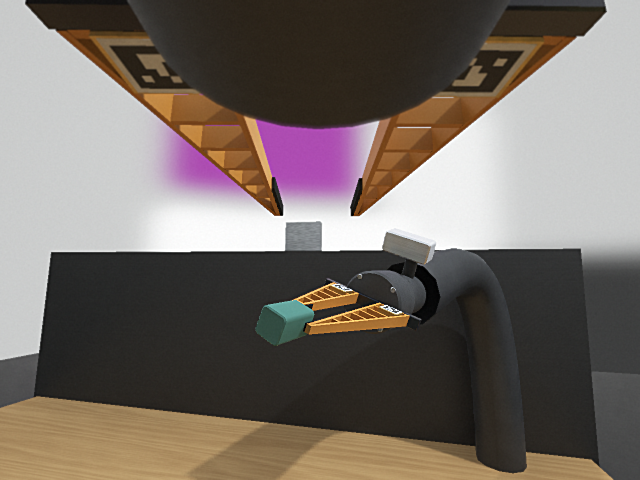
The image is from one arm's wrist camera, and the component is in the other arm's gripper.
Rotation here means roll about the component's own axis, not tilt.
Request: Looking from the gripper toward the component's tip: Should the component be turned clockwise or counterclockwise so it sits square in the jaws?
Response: clockwise
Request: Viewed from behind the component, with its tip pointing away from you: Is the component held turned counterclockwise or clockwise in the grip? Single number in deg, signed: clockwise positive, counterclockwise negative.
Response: -5
